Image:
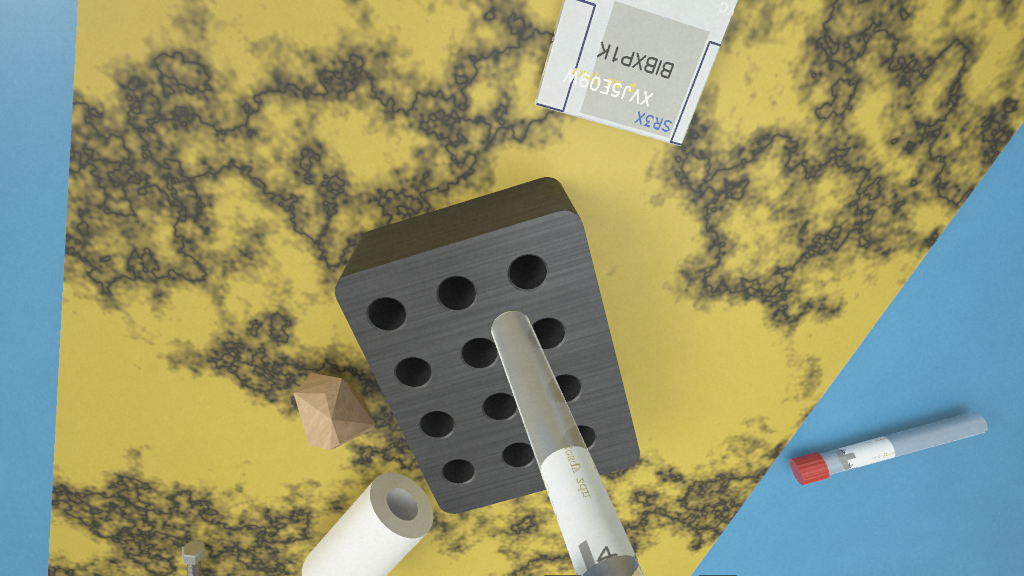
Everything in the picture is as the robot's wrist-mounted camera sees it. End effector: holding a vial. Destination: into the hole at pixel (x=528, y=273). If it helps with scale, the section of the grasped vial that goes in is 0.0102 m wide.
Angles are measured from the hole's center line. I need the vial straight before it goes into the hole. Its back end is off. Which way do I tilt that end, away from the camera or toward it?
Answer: Toward the camera.

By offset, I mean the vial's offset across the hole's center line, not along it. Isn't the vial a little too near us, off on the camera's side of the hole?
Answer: Yes

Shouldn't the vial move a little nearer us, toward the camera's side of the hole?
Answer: No

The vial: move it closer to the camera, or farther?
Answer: Farther

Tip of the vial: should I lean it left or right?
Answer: Right.

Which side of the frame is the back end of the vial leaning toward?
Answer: Right

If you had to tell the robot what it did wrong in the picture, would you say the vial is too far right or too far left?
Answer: I'd say it's too far left.

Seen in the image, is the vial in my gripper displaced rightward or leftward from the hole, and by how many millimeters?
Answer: Leftward, 7.8 mm
